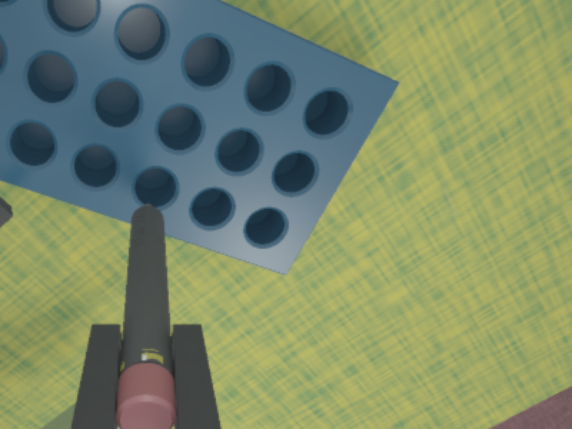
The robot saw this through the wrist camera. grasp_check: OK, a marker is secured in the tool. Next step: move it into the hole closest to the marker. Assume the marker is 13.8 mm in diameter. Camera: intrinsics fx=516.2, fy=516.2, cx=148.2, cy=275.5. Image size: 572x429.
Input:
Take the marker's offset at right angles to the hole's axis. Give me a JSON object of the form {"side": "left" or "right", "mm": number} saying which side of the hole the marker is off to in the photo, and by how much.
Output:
{"side": "left", "mm": 5}

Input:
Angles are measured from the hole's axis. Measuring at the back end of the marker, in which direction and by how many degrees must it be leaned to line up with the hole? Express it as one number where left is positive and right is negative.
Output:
-3.5°

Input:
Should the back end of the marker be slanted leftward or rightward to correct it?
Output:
It should be slanted rightward.

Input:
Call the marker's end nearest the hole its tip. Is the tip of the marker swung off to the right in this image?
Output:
Yes.

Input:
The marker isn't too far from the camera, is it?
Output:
Yes, it is.

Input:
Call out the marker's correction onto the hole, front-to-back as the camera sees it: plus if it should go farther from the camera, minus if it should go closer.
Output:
-5 mm

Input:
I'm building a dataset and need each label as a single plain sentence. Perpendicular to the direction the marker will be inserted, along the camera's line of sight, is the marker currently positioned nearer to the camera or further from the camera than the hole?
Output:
It is positioned further from the camera.
